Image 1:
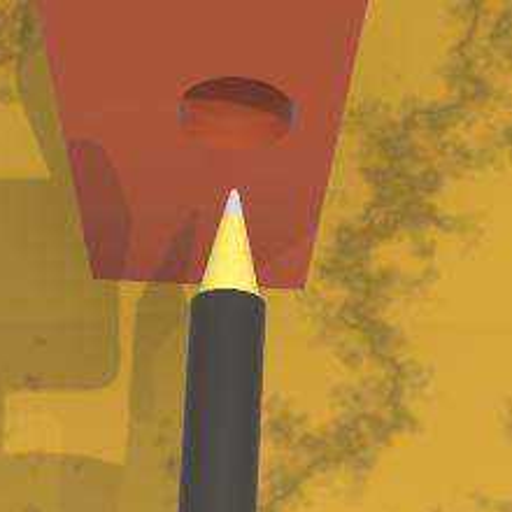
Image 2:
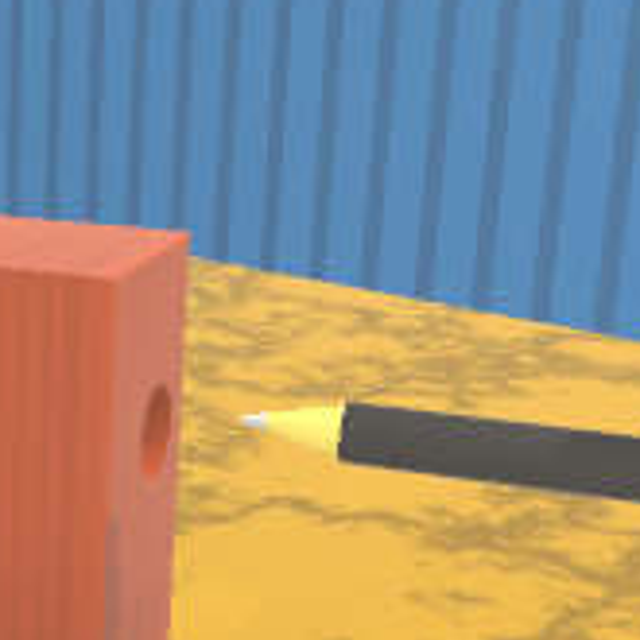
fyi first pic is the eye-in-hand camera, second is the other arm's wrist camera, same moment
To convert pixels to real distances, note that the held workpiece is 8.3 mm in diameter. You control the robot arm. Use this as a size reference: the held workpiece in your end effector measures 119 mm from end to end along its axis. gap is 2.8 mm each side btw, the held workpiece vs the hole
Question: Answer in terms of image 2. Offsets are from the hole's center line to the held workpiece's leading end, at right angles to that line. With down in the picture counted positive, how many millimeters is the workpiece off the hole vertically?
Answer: -3.4 mm

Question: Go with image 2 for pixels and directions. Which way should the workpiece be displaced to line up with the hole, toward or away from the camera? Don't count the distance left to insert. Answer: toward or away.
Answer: away

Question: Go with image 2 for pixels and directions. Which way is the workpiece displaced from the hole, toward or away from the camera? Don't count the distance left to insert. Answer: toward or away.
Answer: toward
